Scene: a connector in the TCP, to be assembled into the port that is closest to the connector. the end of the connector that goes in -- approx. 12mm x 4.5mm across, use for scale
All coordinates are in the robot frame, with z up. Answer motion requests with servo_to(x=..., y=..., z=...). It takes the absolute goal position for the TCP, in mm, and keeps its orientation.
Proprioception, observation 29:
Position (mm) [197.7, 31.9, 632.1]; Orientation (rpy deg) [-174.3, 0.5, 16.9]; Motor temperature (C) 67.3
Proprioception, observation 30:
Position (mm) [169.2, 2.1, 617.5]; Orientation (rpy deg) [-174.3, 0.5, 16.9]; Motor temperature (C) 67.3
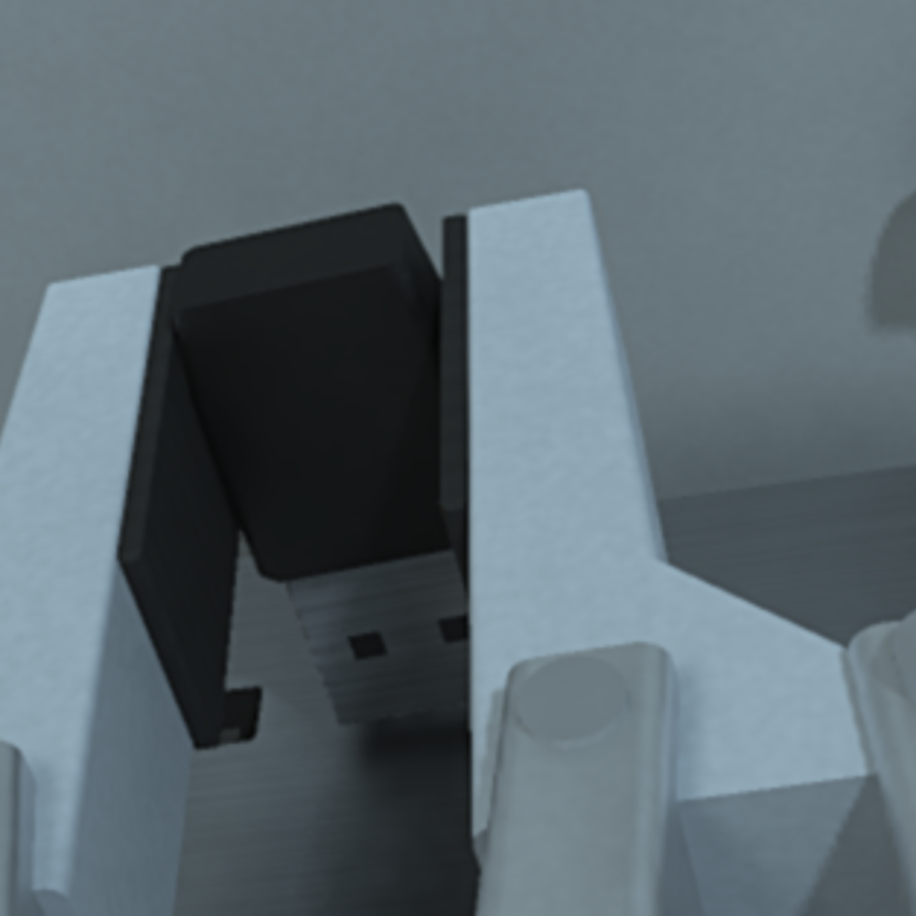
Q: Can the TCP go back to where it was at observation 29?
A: servo_to(x=197.7, y=31.9, z=632.1)

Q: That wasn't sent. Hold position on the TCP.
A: servo_to(x=169.2, y=2.1, z=617.5)

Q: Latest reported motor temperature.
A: 67.3 C
